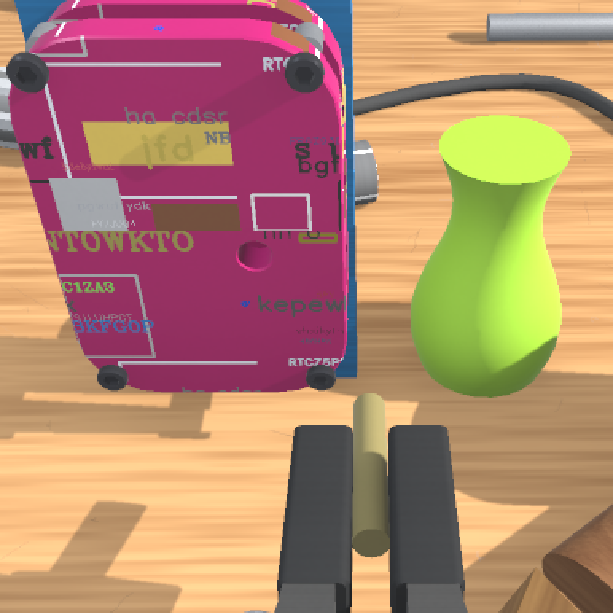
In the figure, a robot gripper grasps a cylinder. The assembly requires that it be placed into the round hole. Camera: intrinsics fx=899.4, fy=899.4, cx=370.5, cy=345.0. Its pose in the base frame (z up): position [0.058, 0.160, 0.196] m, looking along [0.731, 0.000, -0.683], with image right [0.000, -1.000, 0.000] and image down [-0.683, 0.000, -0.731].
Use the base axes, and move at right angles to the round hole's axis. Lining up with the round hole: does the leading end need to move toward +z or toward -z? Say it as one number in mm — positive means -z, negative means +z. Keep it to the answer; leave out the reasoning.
-18.3
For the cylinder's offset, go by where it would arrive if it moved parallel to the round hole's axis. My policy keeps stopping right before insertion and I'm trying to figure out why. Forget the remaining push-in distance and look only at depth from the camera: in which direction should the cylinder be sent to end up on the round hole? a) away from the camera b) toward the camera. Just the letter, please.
b
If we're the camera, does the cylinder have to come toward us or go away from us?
toward us
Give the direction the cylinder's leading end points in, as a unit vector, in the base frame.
[0.98, 0.01, -0.20]
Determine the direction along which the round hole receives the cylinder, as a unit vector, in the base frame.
[1.00, 0.00, 0.00]
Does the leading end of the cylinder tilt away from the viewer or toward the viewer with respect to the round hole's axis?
Away
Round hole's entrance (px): (254, 256)
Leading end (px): (369, 405)
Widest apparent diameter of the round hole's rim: 35 px
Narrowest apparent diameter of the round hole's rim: 27 px
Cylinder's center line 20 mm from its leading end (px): (370, 477)
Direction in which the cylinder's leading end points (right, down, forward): [-0.01, -0.52, 0.85]
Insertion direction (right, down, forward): [0.00, -0.68, 0.73]
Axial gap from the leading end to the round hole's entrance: 20.5 mm
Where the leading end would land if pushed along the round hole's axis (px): (369, 330)
